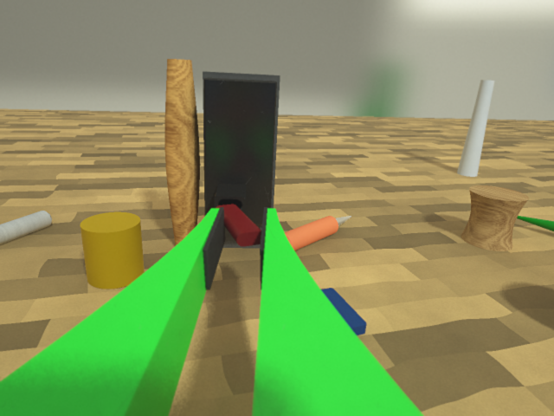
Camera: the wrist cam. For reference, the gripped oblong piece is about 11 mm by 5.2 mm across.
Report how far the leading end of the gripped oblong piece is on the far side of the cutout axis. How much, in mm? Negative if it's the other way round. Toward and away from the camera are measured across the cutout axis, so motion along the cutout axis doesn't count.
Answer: 0.3

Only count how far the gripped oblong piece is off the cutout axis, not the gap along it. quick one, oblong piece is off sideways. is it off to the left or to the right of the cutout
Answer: to the left

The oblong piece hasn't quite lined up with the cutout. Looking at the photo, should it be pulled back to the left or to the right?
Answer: It should be pulled back to the right.

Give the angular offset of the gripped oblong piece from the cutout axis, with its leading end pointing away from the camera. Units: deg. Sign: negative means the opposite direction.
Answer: 8

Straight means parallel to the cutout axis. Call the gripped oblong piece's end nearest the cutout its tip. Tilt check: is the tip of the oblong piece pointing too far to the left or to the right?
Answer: left

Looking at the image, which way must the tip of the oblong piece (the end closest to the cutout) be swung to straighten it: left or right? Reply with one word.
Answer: right

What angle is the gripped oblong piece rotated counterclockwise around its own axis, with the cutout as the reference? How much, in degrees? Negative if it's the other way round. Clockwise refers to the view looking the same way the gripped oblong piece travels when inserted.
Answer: 3

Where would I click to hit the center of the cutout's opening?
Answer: (229, 205)

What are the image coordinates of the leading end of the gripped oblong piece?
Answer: (226, 210)

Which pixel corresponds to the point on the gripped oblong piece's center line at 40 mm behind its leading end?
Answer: (248, 235)

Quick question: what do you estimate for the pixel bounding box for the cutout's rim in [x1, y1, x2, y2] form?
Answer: [218, 199, 241, 211]

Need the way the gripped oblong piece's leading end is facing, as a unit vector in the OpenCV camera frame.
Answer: [-0.33, -0.24, 0.91]

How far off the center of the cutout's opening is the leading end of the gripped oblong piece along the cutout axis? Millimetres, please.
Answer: 6.3 mm

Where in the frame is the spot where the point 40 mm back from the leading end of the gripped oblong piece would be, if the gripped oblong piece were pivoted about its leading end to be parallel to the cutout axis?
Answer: (220, 247)

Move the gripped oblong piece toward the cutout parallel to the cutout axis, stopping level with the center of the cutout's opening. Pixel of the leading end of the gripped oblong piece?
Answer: (227, 205)

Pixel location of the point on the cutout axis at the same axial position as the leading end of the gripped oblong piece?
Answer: (229, 210)
